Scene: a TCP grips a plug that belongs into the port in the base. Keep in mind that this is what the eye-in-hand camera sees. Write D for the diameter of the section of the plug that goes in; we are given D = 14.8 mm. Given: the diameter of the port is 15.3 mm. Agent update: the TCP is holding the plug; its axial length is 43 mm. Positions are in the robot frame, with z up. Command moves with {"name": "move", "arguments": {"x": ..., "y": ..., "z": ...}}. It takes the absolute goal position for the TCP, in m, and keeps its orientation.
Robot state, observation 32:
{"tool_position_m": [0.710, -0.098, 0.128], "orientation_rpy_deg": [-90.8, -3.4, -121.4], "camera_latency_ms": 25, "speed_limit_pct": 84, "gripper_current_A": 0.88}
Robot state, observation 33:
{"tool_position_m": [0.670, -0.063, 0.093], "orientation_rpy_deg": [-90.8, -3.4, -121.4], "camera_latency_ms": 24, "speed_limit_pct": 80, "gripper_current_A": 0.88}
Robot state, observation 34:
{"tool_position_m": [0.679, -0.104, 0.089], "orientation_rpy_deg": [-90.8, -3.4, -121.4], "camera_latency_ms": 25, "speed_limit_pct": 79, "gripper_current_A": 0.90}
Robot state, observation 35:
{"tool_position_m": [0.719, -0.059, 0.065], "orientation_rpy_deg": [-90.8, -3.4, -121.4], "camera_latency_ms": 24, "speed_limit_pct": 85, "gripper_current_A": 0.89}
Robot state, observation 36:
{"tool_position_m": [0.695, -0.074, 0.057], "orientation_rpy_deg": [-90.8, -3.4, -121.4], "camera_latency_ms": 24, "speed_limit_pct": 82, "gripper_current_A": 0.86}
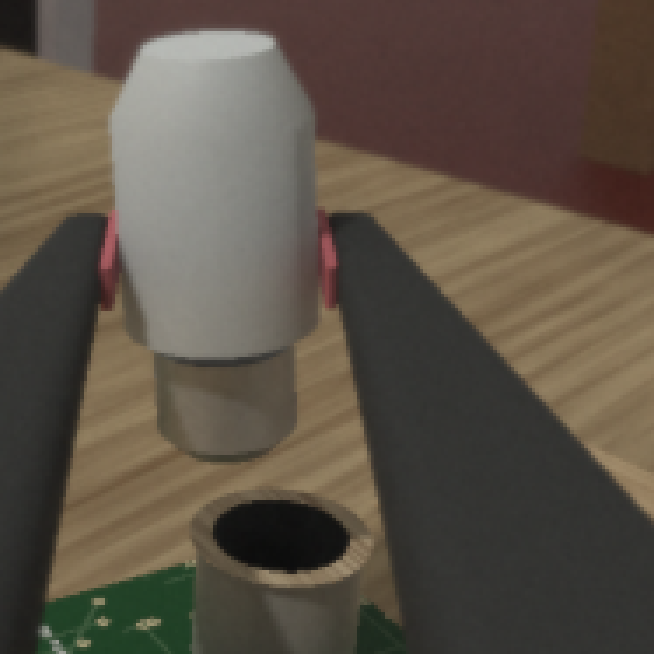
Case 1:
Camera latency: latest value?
24 ms
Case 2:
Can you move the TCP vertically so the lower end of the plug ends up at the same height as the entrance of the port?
{"name": "move", "arguments": {"x": 0.695, "y": -0.074, "z": 0.044}}
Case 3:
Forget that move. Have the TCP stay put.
{"name": "move", "arguments": {"x": 0.695, "y": -0.074, "z": 0.057}}
